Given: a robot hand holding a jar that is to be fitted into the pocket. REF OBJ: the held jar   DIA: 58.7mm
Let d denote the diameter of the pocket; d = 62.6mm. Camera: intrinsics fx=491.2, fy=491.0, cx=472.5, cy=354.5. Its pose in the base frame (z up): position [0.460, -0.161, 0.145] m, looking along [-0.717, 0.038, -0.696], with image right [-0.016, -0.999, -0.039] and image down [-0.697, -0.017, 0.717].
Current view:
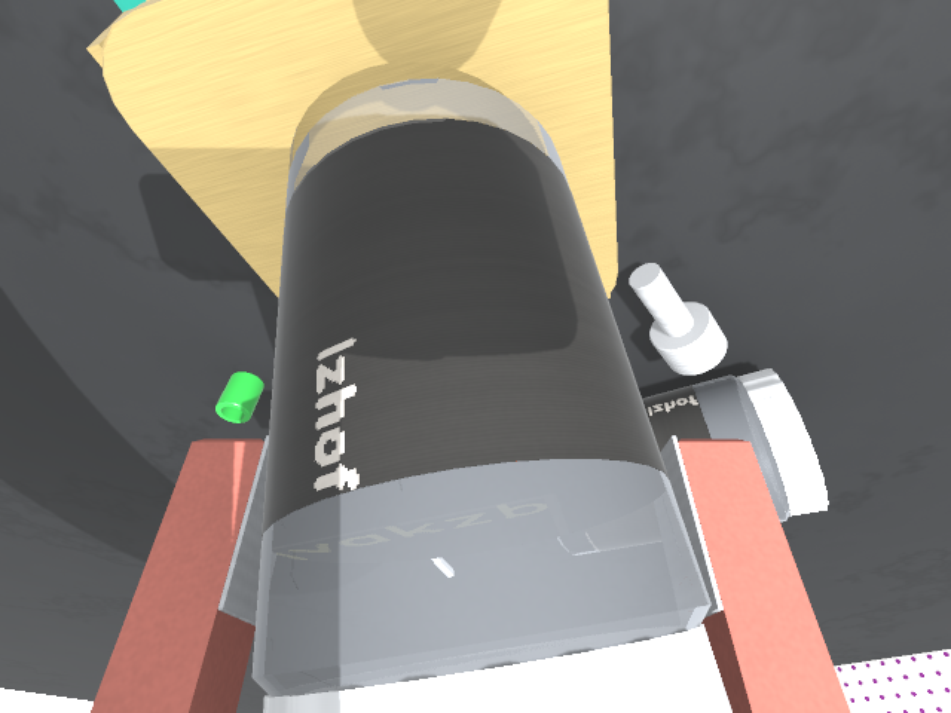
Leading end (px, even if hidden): [429, 204]
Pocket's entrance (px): [422, 197]
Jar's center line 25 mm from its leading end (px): [441, 294]
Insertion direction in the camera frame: [0.00, -0.81, 0.58]
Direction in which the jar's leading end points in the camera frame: [-0.14, -0.86, 0.49]
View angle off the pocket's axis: 37 degrees
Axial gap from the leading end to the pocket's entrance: 0.0113 m
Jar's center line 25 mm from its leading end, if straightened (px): [422, 287]
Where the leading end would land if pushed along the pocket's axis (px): [431, 173]
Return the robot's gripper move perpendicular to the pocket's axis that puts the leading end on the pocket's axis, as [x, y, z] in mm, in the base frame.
[-6.5, 2.9, -0.9]
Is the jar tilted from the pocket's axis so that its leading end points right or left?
Left
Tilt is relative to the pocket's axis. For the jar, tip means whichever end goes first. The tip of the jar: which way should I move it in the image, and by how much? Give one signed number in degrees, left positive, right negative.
-9°
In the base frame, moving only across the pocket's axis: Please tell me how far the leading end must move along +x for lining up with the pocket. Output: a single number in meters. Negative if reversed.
-0.0065
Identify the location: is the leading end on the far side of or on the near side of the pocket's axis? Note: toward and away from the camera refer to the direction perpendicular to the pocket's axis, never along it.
Near side
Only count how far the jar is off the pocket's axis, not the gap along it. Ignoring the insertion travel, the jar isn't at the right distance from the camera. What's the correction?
Move it farther from the camera.
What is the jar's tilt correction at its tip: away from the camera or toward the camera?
The tip needs 4° away from the camera.
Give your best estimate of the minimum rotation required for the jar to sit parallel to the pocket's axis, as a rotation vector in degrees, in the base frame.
[-8, 6, -1]
